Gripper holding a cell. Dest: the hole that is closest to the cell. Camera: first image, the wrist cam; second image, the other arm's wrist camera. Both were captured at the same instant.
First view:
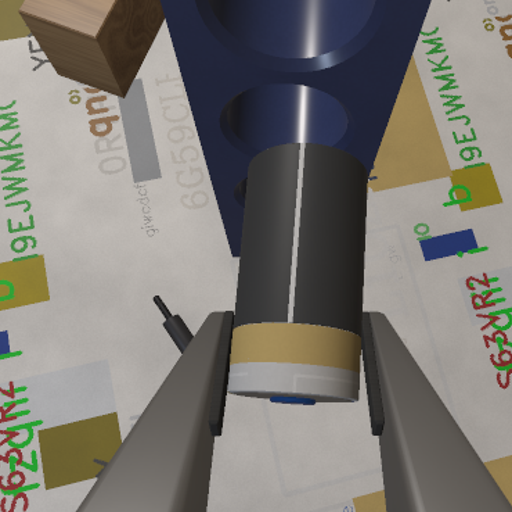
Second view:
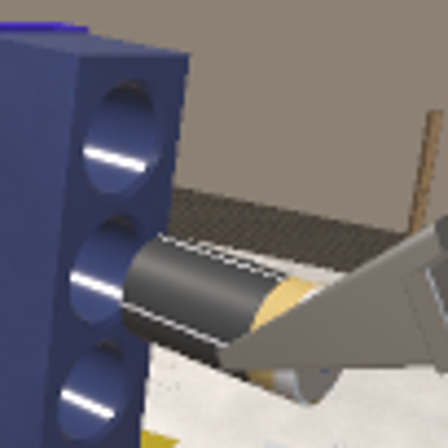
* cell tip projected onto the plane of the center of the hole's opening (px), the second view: [123, 274]
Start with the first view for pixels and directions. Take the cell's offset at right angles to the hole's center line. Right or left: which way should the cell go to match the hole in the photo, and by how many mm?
Left, 6.2 mm
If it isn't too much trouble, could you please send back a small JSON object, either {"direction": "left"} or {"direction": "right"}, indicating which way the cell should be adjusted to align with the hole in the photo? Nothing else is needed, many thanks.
{"direction": "left"}
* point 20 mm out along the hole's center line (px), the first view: [284, 196]
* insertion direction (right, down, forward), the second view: [-0.82, -0.21, 0.53]
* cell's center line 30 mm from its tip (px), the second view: [235, 316]
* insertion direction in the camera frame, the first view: [0.03, -0.98, 0.21]
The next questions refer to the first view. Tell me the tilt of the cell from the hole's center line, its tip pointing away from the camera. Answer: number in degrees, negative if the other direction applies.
0
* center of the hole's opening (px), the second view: [111, 272]
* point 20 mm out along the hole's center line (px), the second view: [163, 291]
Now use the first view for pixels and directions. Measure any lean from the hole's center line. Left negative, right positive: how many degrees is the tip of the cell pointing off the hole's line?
2°
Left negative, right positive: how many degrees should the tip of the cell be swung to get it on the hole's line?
-2°
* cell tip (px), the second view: [155, 285]
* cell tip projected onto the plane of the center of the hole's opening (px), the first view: [309, 134]
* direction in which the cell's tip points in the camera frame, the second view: [-0.80, -0.22, 0.56]
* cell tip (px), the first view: [308, 175]
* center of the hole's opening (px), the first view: [287, 129]
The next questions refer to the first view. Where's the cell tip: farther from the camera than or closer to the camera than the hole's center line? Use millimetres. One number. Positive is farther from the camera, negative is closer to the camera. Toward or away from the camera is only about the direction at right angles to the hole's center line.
+1.8
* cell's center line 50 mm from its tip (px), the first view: [296, 354]
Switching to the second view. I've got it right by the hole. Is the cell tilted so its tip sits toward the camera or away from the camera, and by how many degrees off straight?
Tip away from the camera, 2°
